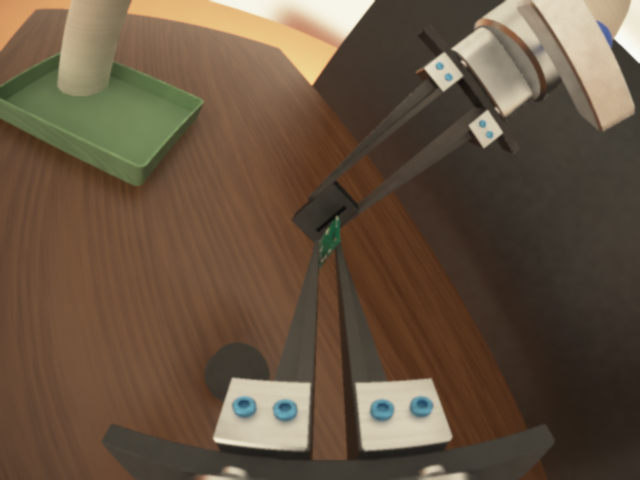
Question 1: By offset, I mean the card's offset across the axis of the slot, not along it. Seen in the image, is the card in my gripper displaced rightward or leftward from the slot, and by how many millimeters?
Leftward, 1 mm
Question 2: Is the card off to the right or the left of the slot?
It's off to the left.
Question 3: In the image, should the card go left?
No
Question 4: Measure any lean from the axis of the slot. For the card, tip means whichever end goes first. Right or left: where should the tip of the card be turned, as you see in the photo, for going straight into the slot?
right
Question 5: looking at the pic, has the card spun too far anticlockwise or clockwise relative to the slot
anticlockwise
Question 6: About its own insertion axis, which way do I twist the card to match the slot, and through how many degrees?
Clockwise, through 14 degrees.
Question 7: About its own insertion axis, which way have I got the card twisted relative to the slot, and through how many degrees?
Counterclockwise, through 14 degrees.
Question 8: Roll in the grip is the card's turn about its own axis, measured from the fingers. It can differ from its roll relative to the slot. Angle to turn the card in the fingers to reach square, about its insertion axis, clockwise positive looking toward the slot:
-32°
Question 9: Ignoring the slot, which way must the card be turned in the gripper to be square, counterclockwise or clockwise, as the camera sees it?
It must be turned counterclockwise in the gripper.
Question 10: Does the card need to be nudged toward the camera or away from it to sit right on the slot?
Toward it
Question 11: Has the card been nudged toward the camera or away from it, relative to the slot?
Away from it
